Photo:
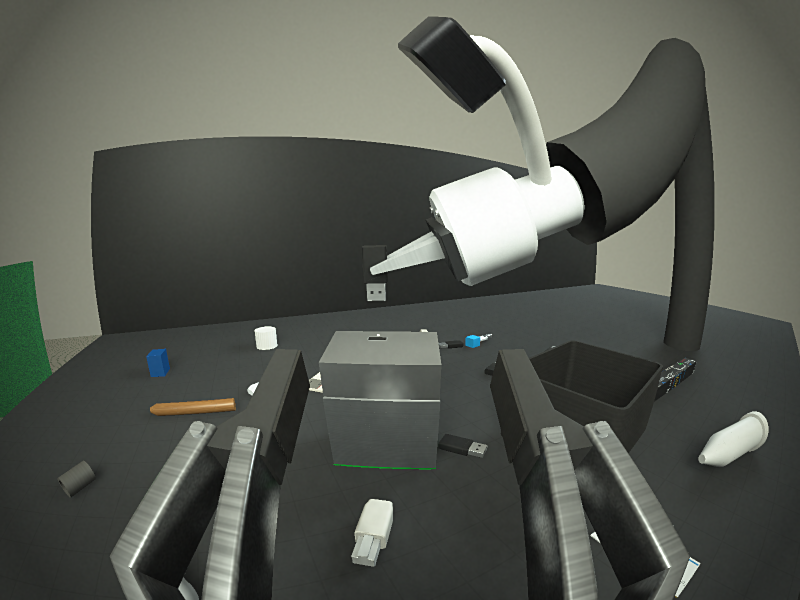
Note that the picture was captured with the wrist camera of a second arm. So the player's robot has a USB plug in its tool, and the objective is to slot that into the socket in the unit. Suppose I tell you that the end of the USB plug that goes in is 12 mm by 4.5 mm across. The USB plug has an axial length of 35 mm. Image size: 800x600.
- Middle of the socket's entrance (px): (377,338)
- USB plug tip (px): (376,299)
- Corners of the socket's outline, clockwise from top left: (369,337), (386,337), (386,340), (368,339)
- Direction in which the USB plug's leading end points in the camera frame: [0.03, 0.94, 0.33]
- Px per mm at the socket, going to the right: 1.5
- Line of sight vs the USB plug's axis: 71 degrees
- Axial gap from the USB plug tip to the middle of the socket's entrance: 27.2 mm
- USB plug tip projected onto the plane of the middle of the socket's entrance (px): (378,337)

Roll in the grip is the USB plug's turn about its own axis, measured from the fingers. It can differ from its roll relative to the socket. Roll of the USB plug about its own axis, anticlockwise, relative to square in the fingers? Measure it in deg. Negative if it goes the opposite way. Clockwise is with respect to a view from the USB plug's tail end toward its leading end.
0

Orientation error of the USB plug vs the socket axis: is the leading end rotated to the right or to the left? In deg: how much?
Right, 1 degree
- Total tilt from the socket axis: 1 degree
